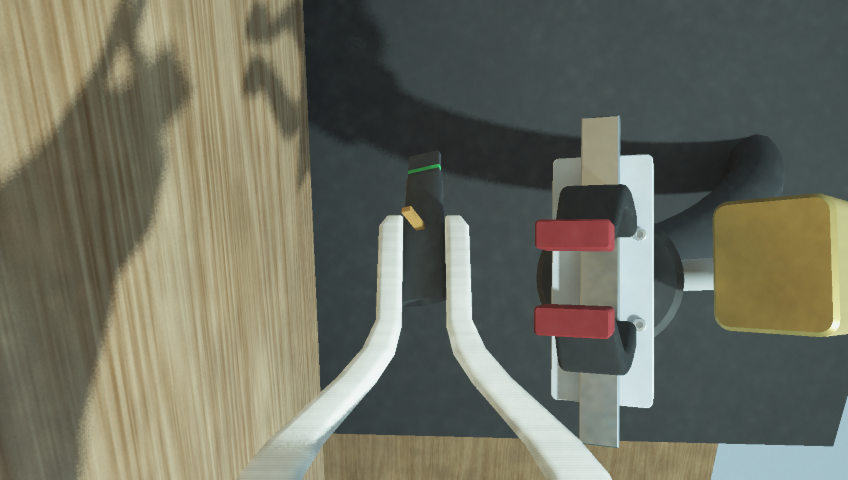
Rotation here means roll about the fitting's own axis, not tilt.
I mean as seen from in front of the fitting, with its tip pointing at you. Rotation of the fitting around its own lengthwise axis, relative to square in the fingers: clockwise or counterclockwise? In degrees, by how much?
22° clockwise
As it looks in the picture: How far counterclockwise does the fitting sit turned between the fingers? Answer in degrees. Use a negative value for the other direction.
22
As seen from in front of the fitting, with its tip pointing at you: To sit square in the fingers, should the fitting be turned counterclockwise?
yes
